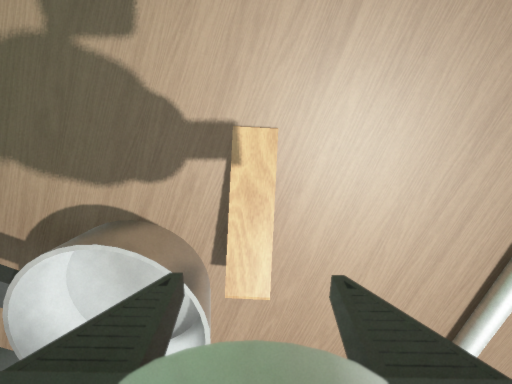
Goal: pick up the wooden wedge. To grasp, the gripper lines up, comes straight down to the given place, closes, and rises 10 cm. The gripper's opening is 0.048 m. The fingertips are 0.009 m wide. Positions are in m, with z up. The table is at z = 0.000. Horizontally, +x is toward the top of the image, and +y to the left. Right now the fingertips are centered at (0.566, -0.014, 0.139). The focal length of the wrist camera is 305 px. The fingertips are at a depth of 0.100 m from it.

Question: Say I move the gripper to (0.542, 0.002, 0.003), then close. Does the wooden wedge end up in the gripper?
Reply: No.

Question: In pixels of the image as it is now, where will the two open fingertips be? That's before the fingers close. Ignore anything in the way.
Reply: (206, 203) and (268, 204)

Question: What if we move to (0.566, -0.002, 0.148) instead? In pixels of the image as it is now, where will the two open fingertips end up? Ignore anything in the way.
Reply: (134, 302) and (294, 305)

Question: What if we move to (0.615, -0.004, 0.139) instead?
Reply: (133, 133) and (307, 135)

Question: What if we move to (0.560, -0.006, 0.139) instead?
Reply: (160, 299) and (303, 301)

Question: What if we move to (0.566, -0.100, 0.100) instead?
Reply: (395, 232) and (503, 233)

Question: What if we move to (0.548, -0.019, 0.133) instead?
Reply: (203, 314) and (334, 316)

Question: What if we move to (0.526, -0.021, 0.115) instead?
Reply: (217, 326) and (325, 328)

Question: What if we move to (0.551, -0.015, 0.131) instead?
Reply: (194, 307) and (324, 309)
